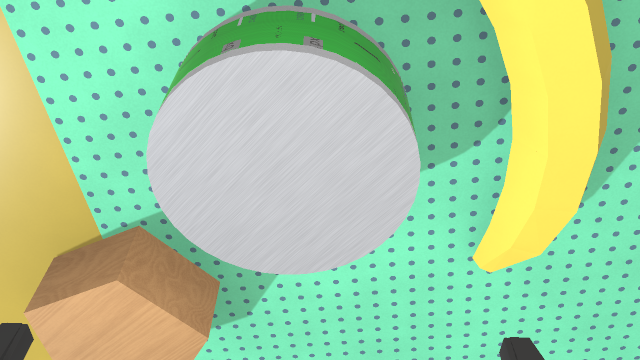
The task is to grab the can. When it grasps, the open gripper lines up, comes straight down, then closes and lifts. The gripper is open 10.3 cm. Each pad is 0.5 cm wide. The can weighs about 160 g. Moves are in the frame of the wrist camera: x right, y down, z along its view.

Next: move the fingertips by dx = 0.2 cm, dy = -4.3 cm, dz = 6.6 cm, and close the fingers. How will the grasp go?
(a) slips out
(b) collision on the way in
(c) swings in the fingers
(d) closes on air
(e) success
e

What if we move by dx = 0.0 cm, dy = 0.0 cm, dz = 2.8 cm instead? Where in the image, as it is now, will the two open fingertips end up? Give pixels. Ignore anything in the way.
(82, 304) and (468, 315)
